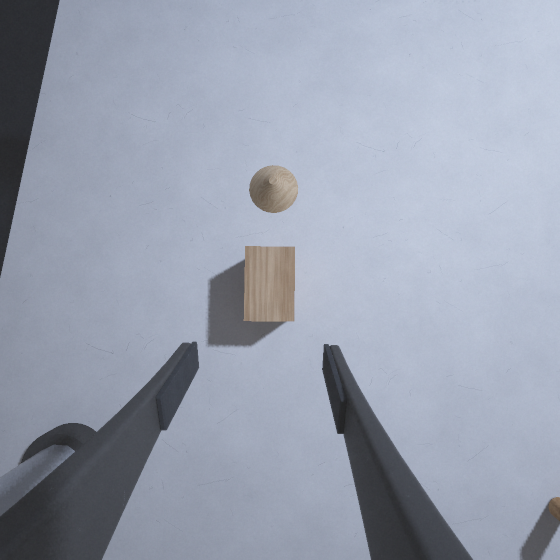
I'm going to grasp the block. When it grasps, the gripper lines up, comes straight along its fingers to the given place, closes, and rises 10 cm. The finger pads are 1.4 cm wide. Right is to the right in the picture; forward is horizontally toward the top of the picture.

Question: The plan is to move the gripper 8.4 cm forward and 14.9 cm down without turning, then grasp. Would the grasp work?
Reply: Yes.
